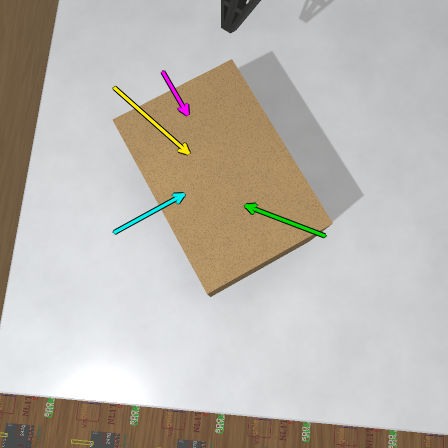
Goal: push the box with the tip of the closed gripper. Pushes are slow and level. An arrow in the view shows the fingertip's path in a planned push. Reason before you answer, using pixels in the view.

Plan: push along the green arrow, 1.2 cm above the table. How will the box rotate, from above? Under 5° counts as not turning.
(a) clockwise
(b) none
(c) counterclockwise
Center of mass: (220, 186)
Path: (324, 235) to (246, 206)
The line of the push goes through the center of mass.
The fingertip meets that side 51° from head-on, so it slides along it, and the force ends up left of the center of mass.
That turns it clockwise.
Answer: a
